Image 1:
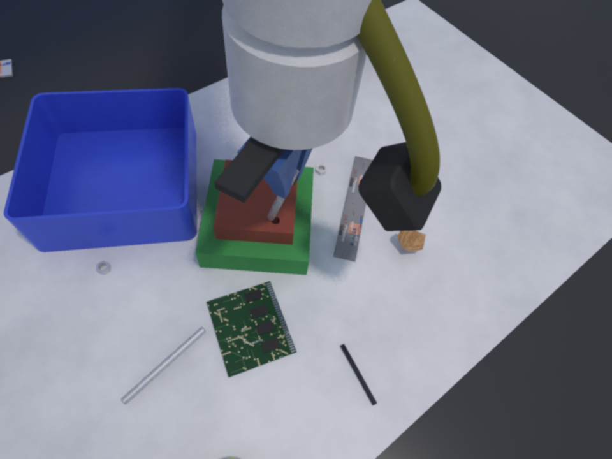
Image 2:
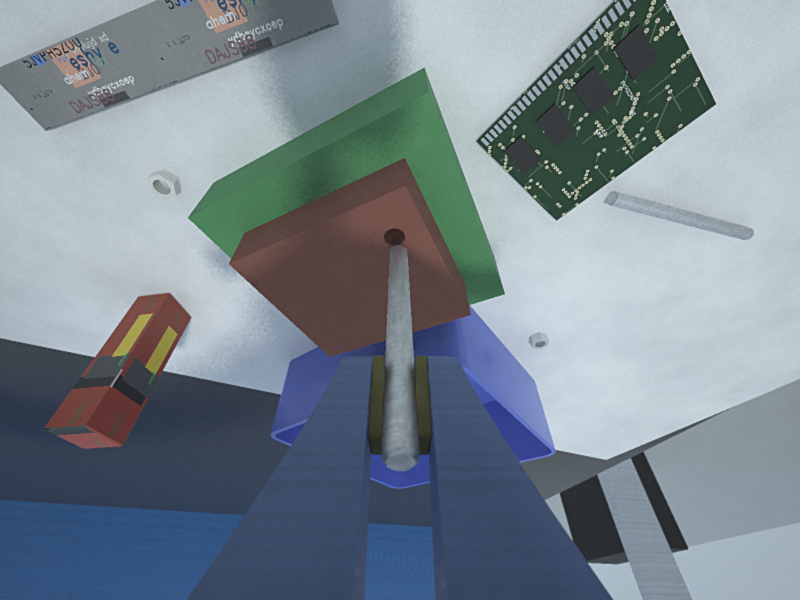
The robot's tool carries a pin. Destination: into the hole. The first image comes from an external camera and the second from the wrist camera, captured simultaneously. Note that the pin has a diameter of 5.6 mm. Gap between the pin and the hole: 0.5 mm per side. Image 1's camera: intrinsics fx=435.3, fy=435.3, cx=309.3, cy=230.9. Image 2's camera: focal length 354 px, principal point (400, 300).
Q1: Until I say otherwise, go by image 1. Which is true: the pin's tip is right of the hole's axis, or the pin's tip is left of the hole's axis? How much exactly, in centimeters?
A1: 0.37 cm left

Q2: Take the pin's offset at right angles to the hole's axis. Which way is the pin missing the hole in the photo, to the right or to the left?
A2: It's missing it to the left.

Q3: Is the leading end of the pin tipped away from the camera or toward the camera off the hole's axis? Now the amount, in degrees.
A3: 7° away

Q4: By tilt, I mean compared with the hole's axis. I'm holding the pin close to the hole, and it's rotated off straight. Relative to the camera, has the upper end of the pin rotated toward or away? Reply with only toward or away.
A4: toward

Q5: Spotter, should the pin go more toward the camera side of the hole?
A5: Yes

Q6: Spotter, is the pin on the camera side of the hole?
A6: No

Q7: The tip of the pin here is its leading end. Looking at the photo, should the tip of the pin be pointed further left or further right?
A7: It should be pointed further right.

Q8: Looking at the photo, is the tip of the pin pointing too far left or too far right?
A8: It's pointing too far left.
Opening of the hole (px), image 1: (275, 220)
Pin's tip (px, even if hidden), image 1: (270, 217)
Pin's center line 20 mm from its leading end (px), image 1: (276, 206)
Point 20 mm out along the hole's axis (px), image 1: (275, 206)
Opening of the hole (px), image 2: (394, 237)
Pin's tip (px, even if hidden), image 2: (398, 252)
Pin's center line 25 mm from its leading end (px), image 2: (398, 293)
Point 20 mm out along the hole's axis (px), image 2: (393, 281)
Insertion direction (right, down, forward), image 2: [0.00, -0.72, 0.69]
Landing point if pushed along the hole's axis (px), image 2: (398, 246)
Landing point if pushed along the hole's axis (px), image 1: (270, 219)
